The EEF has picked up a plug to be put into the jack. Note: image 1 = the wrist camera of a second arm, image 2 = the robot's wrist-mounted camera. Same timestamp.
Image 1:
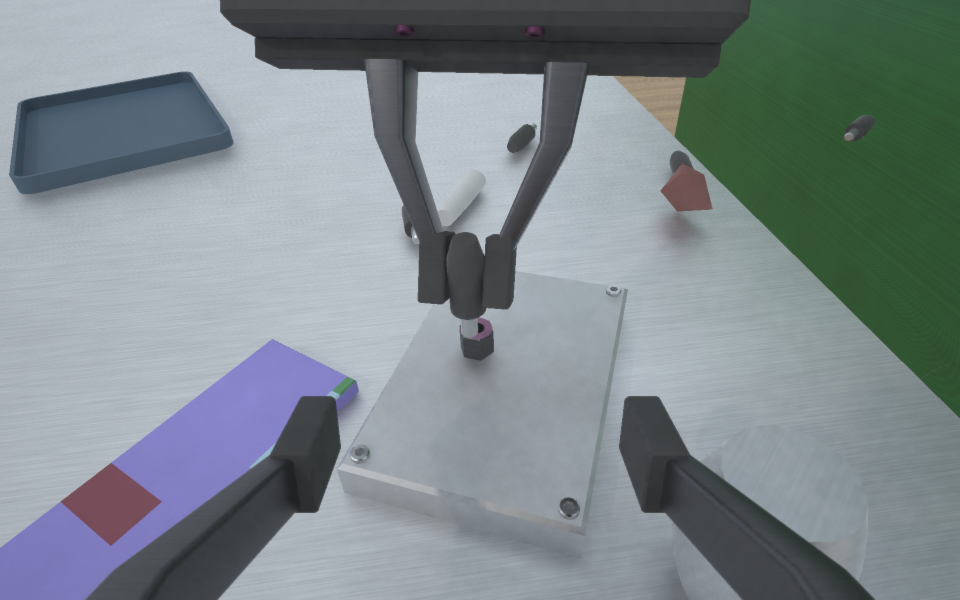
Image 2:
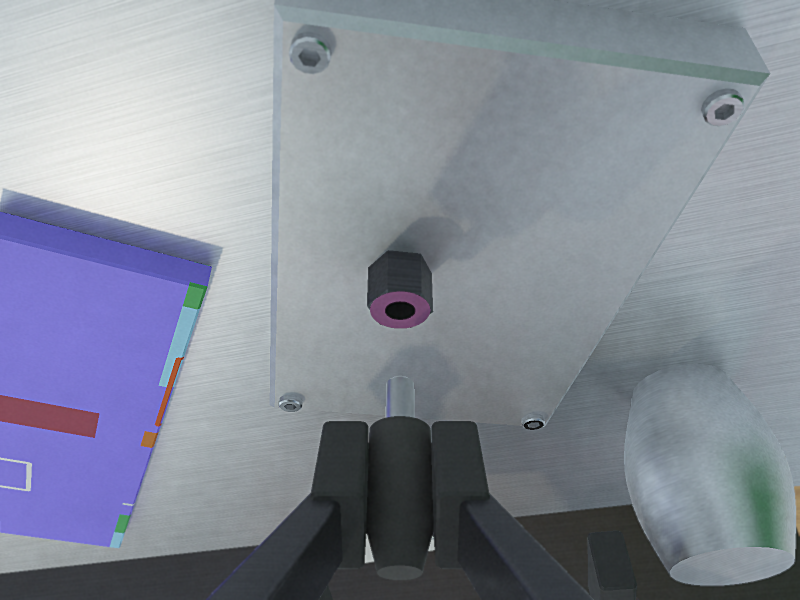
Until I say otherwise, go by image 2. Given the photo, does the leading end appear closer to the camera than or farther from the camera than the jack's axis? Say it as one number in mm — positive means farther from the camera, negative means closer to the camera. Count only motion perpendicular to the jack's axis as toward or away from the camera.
12.0
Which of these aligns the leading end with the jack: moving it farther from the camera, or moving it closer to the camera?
closer
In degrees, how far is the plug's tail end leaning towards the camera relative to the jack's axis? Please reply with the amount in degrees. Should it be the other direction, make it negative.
-0.1
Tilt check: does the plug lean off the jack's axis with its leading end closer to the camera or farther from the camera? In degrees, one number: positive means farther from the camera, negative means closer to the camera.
-0.1
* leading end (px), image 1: (469,333)
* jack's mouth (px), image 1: (476,328)
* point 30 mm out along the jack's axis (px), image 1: (473,258)
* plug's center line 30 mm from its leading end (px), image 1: (465,258)
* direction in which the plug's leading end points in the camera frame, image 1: [0.03, 0.78, 0.63]
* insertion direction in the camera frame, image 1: [0.03, 0.78, 0.63]
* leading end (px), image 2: (400,380)
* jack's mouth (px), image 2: (400,310)
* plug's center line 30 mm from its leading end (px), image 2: (399,531)
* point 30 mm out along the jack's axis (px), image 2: (400,455)
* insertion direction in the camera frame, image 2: [0.00, -0.78, 0.62]
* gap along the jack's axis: 8.2 mm
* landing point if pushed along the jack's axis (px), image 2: (400,346)
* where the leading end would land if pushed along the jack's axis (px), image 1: (470,351)
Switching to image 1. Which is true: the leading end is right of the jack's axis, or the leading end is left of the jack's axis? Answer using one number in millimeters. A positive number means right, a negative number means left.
-2.3
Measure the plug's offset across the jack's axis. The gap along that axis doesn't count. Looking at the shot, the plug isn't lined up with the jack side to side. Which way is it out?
Left
